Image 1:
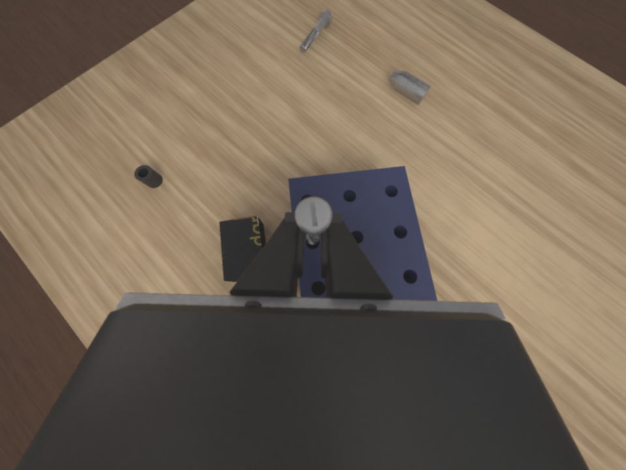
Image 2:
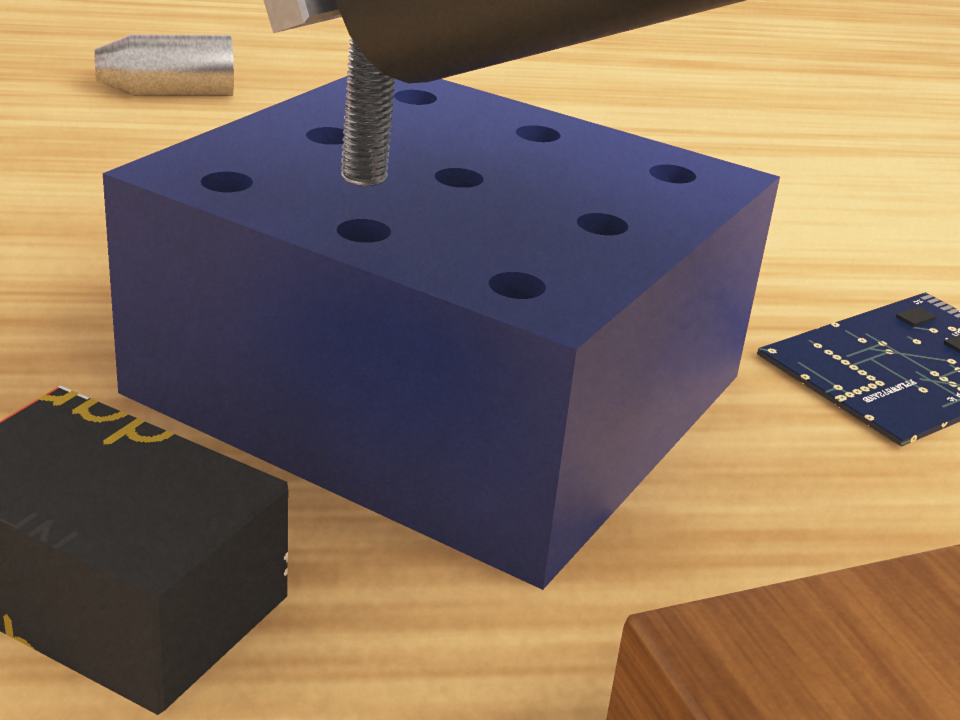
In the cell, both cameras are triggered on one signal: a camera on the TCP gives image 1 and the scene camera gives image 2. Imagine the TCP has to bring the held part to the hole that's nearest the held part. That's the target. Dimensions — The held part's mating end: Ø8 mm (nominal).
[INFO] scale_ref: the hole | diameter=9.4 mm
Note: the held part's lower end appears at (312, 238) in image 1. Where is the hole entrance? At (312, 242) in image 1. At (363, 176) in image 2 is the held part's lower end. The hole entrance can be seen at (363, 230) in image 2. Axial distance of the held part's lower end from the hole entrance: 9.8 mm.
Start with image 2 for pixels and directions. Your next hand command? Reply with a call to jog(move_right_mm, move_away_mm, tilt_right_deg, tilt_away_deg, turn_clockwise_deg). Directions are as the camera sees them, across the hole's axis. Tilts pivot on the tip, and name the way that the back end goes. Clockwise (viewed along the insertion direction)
jog(0.4, -0.4, -2, 1, 0)
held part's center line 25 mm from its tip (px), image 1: (313, 230)
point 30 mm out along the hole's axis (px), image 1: (312, 231)
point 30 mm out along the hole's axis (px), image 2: (370, 61)
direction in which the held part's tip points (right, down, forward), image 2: [-0.11, 0.84, 0.53]
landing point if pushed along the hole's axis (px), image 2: (361, 229)
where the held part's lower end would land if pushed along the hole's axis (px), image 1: (312, 241)
